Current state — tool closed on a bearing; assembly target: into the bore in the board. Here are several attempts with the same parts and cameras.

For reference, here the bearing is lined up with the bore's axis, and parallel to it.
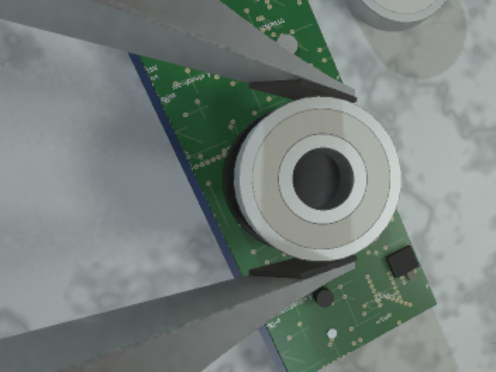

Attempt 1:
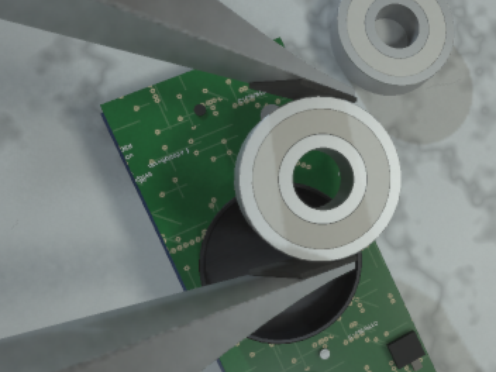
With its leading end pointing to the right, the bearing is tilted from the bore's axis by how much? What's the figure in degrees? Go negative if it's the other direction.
-4
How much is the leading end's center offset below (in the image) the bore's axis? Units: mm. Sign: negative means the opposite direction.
-25
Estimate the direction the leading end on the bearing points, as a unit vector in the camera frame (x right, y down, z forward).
[-0.31, 0.00, 0.95]

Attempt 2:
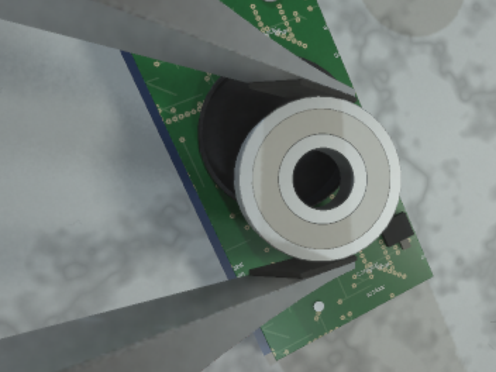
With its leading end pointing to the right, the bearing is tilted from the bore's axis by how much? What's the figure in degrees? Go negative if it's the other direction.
0
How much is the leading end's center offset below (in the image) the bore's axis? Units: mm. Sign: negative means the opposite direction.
14
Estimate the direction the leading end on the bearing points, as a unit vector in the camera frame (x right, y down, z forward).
[-0.31, 0.00, 0.95]

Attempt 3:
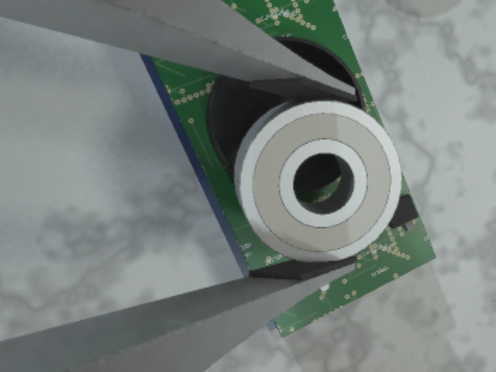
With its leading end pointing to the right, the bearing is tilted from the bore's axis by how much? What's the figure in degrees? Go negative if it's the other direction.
0
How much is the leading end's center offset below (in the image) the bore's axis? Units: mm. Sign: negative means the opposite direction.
17
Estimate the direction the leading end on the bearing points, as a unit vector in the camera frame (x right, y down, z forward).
[-0.32, -0.17, 0.93]

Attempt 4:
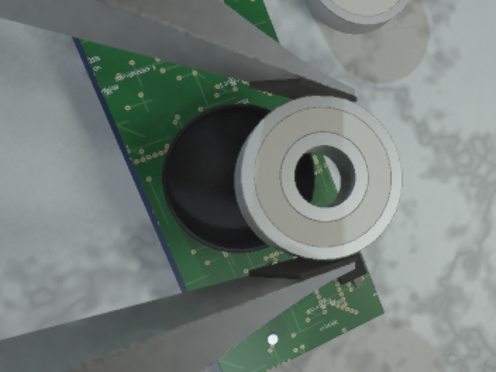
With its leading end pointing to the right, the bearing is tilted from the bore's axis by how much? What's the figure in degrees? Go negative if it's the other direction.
-1
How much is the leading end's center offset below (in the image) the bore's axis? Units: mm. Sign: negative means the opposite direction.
1
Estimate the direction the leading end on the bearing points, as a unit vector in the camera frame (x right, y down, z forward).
[-0.34, 0.08, 0.94]

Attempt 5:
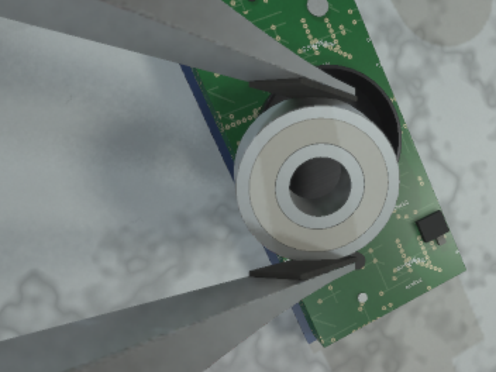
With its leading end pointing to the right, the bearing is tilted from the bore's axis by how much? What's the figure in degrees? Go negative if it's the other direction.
2
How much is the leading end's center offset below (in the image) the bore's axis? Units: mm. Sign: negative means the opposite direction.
11
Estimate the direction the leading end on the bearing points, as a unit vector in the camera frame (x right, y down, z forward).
[-0.26, -0.29, 0.92]

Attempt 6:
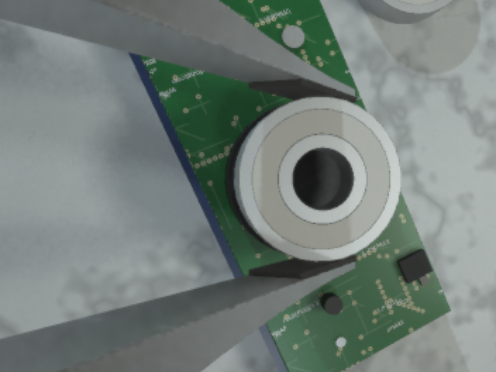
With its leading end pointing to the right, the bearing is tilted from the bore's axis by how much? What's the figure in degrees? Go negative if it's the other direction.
0
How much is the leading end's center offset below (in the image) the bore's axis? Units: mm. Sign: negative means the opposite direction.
0
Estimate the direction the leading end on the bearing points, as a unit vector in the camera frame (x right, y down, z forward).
[-0.31, 0.00, 0.95]

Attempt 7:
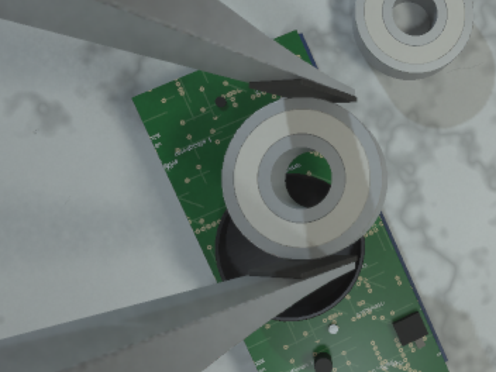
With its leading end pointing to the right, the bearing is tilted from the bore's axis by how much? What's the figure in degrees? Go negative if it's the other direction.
12
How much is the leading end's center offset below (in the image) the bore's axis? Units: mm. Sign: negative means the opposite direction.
-22
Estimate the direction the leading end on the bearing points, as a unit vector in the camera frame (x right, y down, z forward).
[0.09, 0.03, 1.00]
